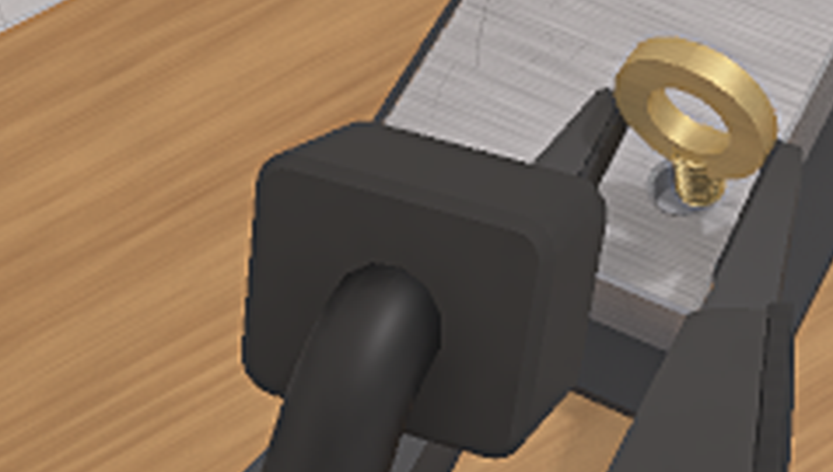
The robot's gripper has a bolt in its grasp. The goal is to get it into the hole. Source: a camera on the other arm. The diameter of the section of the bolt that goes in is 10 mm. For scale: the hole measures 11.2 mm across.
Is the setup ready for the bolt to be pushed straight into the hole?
Not yet. Tilt the bolt's upper end 6° towards the camera, pivoting on its tip. Move the bolt 3.8 mm left and 1.7 mm away from the camera. Then guide it straight in.
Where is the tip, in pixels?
[700, 186]
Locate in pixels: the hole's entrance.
[680, 186]
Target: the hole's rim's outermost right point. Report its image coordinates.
[709, 183]
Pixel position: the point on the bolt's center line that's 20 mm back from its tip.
[696, 123]
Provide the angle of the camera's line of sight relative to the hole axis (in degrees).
29
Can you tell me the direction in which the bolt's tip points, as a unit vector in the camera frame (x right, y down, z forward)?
[0.01, 0.47, 0.88]
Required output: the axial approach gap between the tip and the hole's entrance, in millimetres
2.1
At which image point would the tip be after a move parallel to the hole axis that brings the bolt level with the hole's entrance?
[701, 192]
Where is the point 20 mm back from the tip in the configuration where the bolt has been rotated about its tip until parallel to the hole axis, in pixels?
[696, 133]
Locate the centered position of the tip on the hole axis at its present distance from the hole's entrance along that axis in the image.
[680, 180]
